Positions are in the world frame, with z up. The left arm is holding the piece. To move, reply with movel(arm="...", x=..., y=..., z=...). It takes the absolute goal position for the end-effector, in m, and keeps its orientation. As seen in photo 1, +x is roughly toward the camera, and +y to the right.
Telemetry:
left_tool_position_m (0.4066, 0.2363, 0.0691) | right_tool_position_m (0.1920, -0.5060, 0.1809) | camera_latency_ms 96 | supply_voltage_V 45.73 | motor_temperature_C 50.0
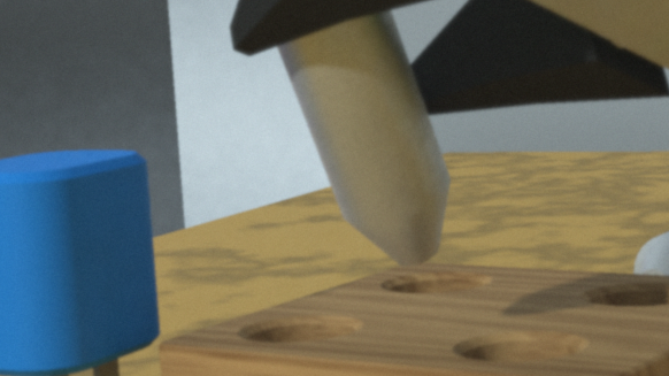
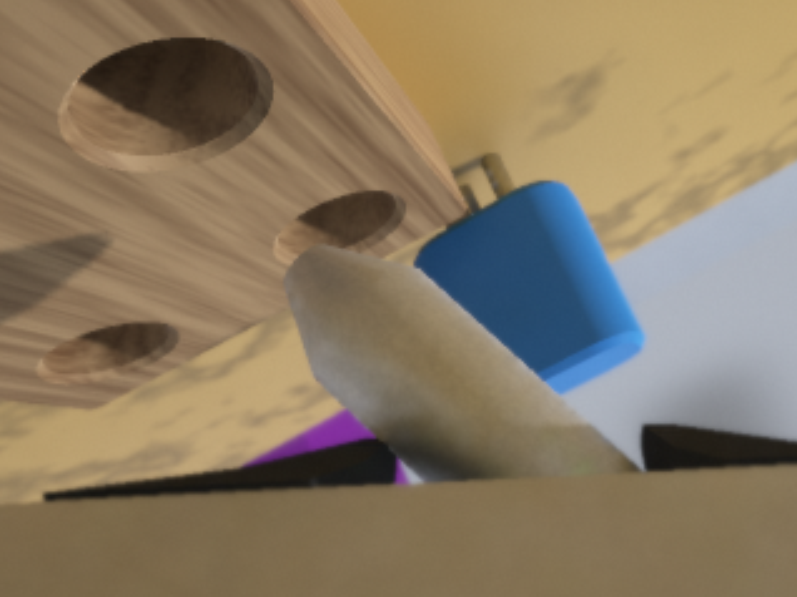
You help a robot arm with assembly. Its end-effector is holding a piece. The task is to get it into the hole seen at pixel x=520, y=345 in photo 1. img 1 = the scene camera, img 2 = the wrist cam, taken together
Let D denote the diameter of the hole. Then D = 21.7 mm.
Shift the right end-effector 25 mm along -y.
movel(arm="right", x=0.1920, y=-0.5310, z=0.1809)
